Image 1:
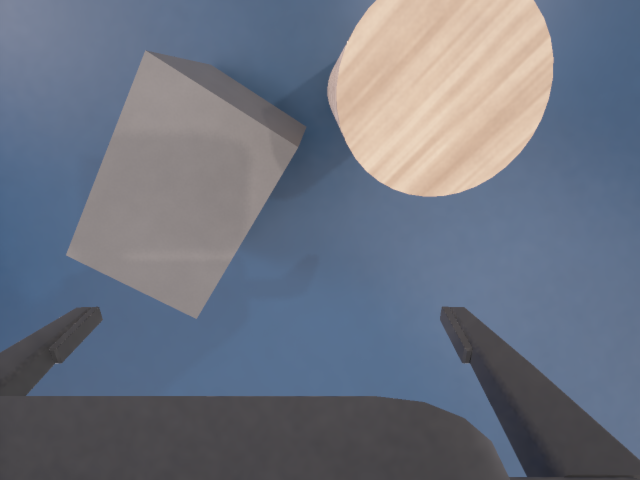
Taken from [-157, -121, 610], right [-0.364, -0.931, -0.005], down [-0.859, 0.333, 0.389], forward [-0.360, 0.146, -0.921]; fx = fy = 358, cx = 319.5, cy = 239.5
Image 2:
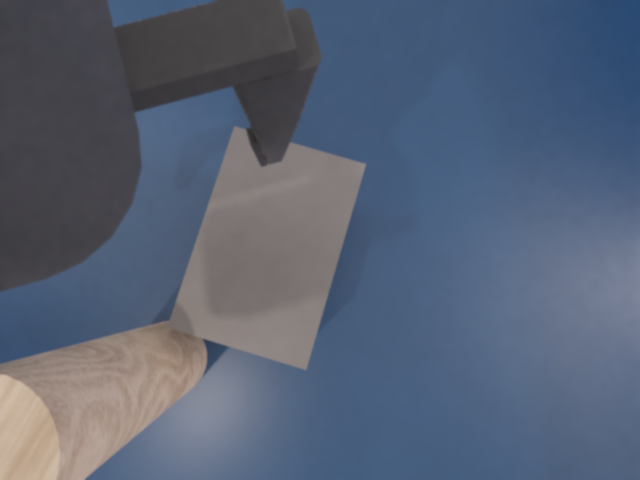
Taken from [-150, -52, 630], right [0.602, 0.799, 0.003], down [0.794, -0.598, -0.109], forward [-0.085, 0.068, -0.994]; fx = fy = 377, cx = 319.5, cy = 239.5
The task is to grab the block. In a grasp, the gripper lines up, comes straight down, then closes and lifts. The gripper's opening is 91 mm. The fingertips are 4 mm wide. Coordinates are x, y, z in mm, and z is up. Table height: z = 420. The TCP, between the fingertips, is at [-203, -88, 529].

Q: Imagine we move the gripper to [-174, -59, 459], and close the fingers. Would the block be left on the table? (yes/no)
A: no

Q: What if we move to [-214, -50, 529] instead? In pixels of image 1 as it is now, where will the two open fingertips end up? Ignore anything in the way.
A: [15, 378] and [324, 378]

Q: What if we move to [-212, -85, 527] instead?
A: [116, 334] and [437, 334]

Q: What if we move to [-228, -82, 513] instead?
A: [157, 348] and [427, 347]
